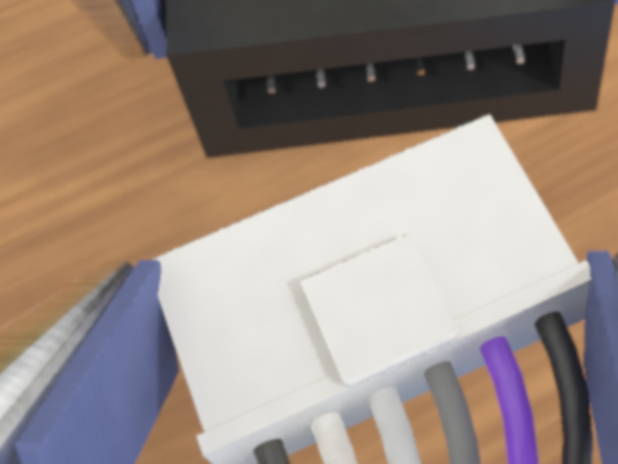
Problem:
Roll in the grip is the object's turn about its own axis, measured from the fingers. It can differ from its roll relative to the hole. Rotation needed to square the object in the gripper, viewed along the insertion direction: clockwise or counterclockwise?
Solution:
Clockwise
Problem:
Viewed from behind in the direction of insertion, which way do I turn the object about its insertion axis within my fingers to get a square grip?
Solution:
Clockwise
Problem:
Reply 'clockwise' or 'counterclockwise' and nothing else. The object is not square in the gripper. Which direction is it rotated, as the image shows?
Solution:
counterclockwise
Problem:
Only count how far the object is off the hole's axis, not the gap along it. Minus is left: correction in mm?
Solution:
9 mm
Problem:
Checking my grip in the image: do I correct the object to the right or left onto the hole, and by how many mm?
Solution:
Right, 9 mm
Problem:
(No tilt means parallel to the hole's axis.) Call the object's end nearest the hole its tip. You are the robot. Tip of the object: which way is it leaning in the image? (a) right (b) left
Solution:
b
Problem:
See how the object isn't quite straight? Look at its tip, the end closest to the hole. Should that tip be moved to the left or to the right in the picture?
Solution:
Right
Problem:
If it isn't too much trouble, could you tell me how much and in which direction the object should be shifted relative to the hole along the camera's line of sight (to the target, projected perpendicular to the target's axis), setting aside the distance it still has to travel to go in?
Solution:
2 mm away from the camera
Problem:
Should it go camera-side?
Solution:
No.
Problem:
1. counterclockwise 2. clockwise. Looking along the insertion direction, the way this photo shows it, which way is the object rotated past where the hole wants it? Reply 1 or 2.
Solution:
1
